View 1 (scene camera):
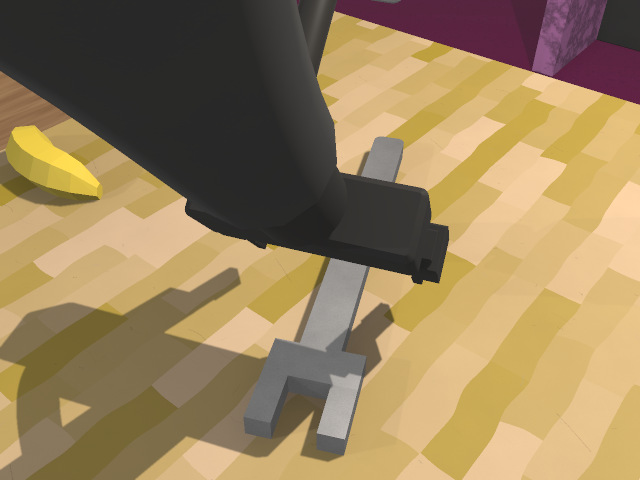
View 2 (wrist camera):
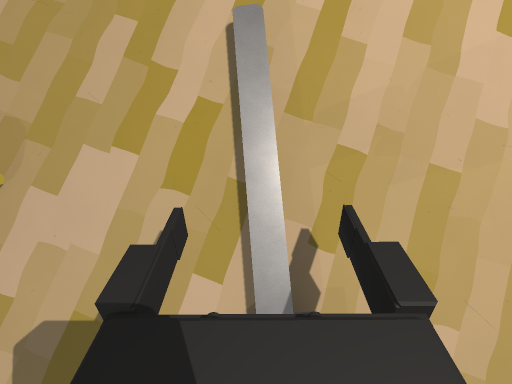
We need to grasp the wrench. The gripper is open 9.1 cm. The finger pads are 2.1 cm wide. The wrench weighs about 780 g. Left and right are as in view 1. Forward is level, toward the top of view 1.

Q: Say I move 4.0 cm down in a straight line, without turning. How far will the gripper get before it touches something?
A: About 2.6 cm
